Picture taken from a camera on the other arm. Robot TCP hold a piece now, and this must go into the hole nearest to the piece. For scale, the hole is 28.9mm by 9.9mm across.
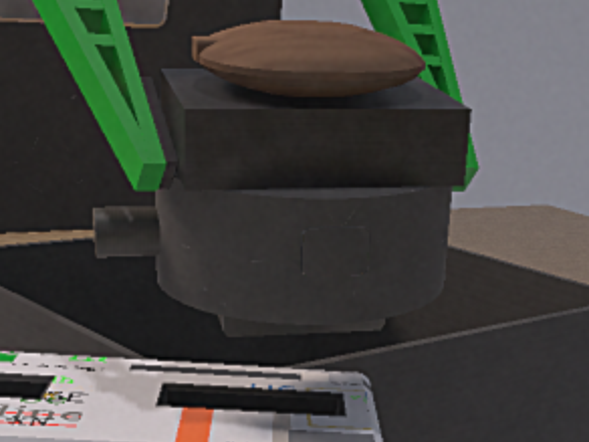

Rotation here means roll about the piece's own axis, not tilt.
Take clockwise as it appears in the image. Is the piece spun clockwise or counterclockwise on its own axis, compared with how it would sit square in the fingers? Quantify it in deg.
clockwise, 12°

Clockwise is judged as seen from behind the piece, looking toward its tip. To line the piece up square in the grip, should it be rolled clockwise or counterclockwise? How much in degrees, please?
counterclockwise, 12°

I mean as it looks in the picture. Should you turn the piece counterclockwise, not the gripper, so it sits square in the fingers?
yes
